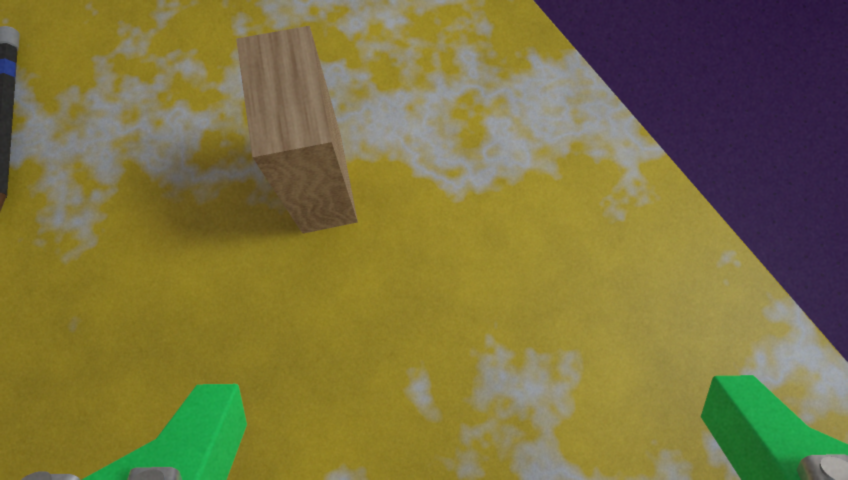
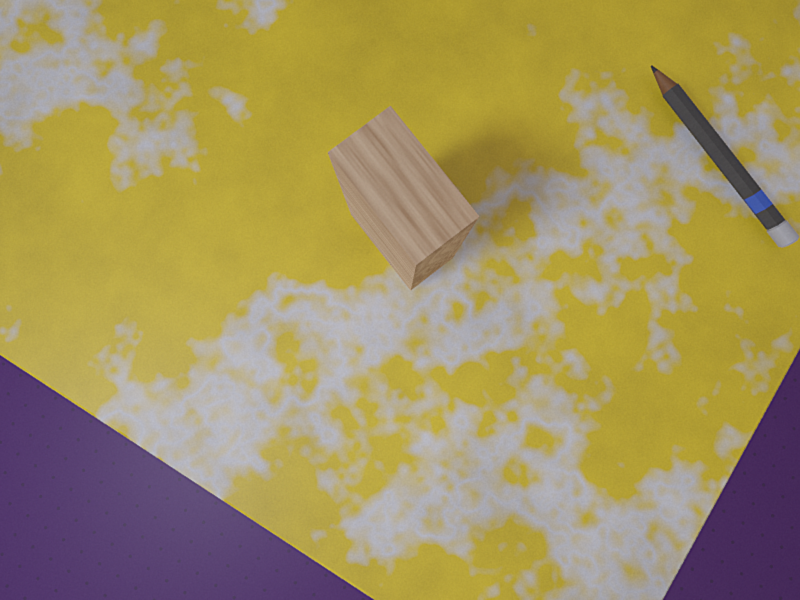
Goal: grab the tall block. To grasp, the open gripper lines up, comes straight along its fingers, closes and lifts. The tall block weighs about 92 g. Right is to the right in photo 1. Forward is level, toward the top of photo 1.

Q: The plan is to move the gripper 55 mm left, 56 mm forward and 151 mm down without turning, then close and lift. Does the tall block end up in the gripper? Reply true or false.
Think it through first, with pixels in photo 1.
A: Open fingertips: [240, 286] and [413, 284]
Their height above the table: 24 mm
Way in: clear.
Between the pads: nothing. They close 45 mm to the side of it.
Answer: false
